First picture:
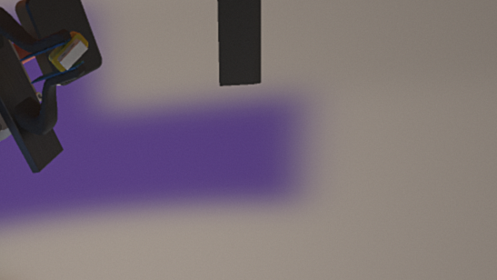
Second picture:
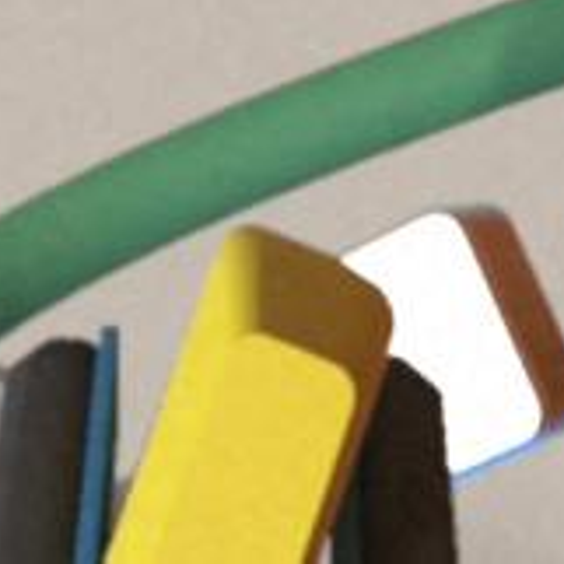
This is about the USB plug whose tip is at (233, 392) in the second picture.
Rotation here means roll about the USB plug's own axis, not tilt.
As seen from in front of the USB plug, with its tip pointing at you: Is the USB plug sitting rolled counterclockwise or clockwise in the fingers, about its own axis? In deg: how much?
Counterclockwise, 19.1°
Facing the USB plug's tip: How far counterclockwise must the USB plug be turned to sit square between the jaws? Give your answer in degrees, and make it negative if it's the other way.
-19.1
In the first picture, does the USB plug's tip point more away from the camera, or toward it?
Toward
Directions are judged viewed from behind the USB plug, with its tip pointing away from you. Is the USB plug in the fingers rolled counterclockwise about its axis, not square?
No
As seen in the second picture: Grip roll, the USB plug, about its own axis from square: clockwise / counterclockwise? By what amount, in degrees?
Clockwise, 19.1°
